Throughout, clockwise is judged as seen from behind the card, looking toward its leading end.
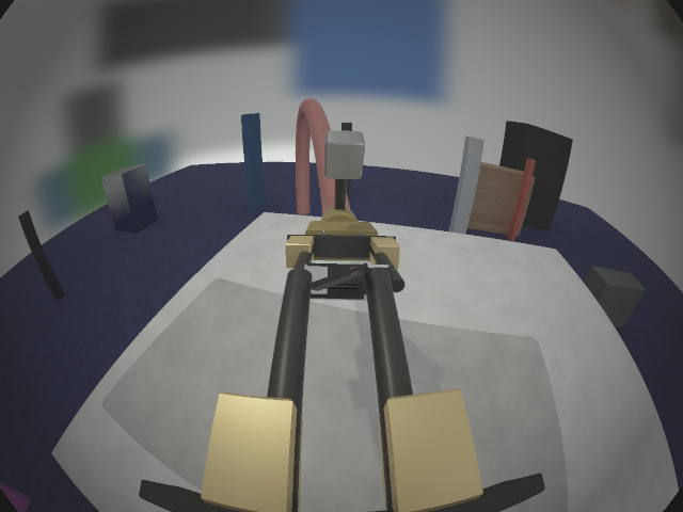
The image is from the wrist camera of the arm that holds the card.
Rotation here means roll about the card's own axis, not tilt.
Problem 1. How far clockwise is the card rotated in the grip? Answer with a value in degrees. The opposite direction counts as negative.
-18.9
